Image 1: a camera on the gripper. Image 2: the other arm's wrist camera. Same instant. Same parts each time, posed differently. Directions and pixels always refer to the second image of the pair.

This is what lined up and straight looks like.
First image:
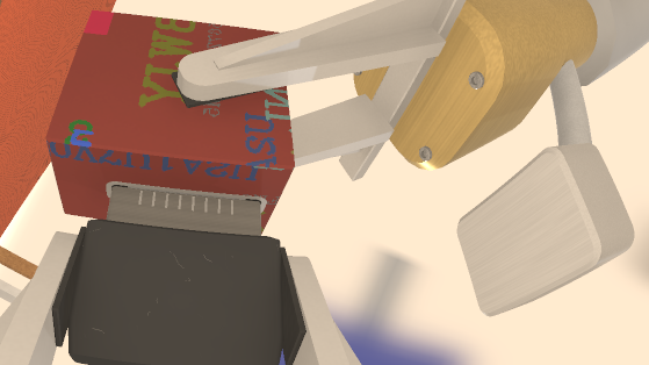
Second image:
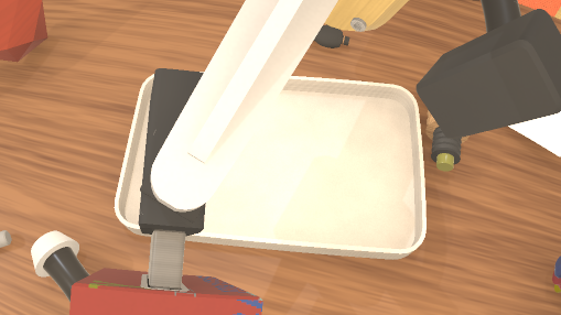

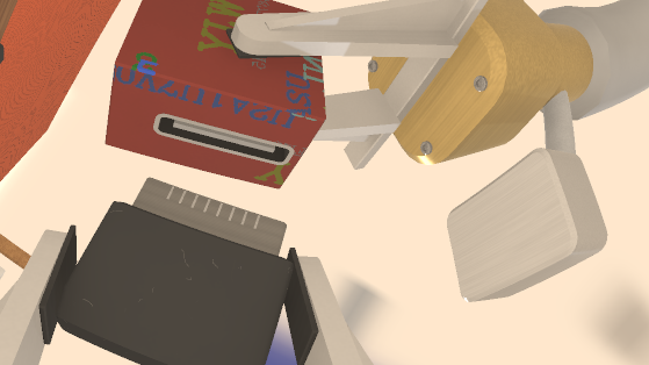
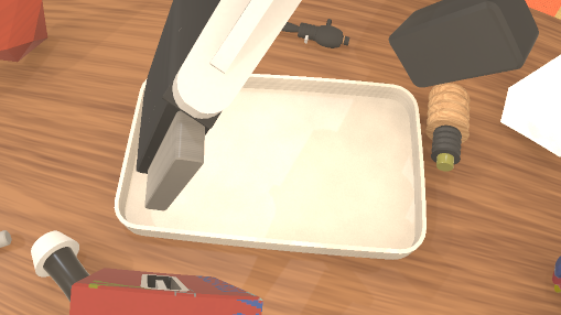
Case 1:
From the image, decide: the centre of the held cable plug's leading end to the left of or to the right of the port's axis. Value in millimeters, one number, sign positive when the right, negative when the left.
0
